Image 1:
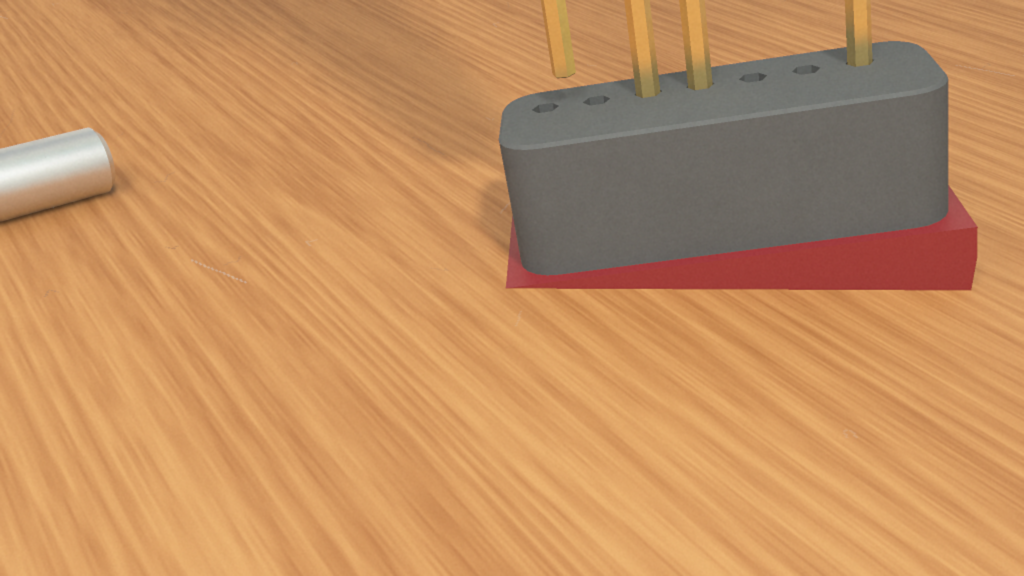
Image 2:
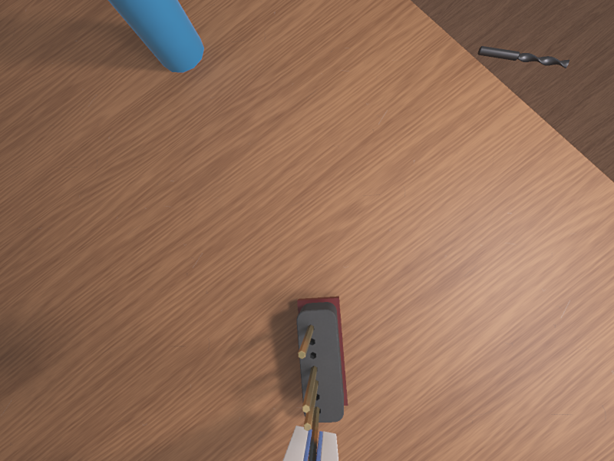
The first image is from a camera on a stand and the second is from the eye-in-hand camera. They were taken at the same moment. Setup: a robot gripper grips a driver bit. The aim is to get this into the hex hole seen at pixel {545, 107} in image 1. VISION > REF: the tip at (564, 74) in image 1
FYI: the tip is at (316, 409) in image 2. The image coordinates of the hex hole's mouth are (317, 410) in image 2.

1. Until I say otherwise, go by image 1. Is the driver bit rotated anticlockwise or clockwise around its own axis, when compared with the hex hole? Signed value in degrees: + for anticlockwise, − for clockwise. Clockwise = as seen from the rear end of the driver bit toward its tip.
-12

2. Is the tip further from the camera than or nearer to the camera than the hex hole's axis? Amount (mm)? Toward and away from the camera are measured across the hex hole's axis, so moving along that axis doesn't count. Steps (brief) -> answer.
Image 1: tip at (564, 74), hex hole at (545, 107)
Image 2: tip at (316, 409), hex hole at (317, 410)
Let g be the gap along the axis, d the offset away from image 1's camera, and s the offset to the right in image 1
s ≈ 4.0 mm
In image 1 it looks 4.9 mm out along the axis: 0.94 g + 0.33 d = 4.9
In image 2 it looks -0.7 mm across the axis (right is positive): -0.96 d - 0.28 s = -0.7
Solving: g = 5.4 mm, d = -0.4 mm
Answer: Nearer, 0.4 mm

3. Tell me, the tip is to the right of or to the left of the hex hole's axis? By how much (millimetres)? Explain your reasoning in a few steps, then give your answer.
Tip at (564, 74), hex hole at (545, 107)
Gap along the axis ≈ 5.4 mm
Pushed straight in, it lands at (569, 104)
Its miss has a component of 23.9 px to the right
Scale that way ≈ 5.9 px/mm
Offset = 23.9 / 5.9 = 4.1 mm
Answer: Right, 4.1 mm

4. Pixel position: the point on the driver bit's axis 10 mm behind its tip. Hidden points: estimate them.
(555, 17)

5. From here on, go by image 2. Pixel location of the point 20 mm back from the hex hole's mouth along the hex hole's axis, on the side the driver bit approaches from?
(314, 431)

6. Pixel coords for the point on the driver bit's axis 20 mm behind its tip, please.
(314, 430)

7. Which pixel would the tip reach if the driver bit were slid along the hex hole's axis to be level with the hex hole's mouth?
(317, 404)

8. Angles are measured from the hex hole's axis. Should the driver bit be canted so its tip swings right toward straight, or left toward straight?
Right

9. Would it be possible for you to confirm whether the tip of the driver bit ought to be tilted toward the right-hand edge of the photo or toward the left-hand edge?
It ought to be tilted toward the right-hand edge.
